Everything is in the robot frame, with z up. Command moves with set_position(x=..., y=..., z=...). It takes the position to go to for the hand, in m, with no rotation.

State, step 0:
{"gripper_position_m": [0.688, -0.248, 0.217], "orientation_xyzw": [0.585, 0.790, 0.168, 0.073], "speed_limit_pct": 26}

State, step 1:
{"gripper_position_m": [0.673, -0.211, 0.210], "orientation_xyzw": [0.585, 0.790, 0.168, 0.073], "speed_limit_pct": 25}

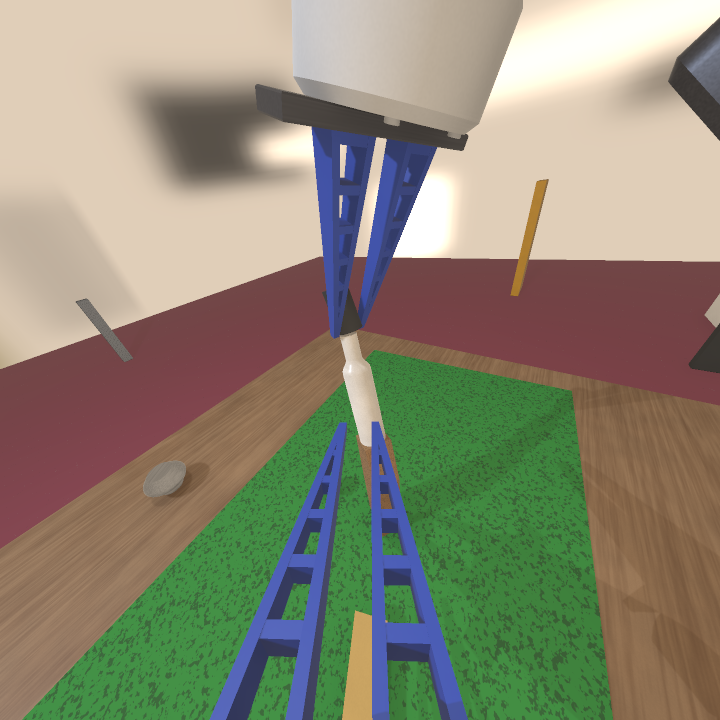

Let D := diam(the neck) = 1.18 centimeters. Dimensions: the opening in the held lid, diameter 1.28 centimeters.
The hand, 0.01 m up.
set_position(x=0.673, y=-0.211, z=0.220)

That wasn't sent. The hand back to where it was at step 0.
set_position(x=0.688, y=-0.248, z=0.217)
